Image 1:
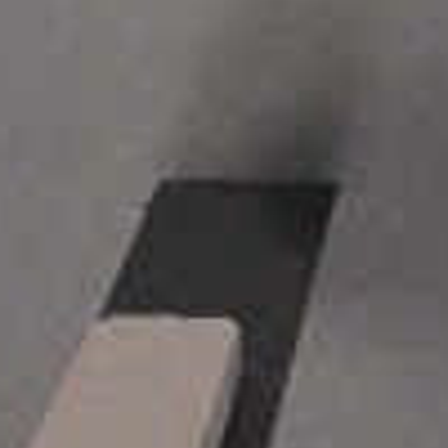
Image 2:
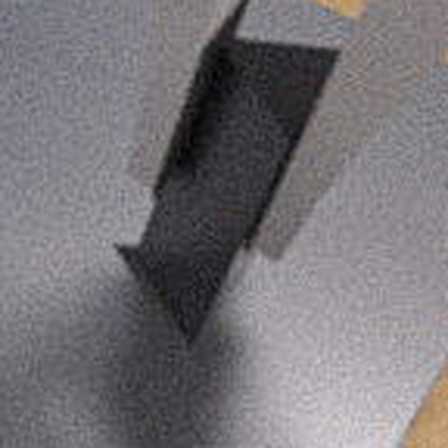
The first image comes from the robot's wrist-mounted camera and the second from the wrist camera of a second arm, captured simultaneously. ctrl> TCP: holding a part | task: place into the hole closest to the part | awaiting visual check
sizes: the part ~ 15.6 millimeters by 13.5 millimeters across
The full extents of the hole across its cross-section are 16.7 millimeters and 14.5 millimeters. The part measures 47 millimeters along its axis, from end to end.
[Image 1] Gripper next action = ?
Swing the part's back end 6° farther from the camera, pivoting on its tip. Shift the part 0.5 mm left and 4.0 mm farther from the camera. Then slide it straight in.
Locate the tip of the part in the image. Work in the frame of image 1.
(252, 223)
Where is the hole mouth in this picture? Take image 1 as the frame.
(240, 244)
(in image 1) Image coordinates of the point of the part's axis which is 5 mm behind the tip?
(239, 262)
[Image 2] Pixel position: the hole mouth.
(172, 275)
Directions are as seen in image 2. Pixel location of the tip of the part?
(191, 292)
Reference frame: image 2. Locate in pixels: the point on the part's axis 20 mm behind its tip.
(226, 211)
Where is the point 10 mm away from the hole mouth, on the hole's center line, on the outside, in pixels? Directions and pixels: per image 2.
(182, 232)
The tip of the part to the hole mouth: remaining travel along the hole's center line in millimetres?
1.1 mm
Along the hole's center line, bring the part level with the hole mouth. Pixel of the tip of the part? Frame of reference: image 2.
(190, 296)
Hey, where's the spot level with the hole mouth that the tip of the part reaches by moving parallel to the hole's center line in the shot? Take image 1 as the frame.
(255, 214)
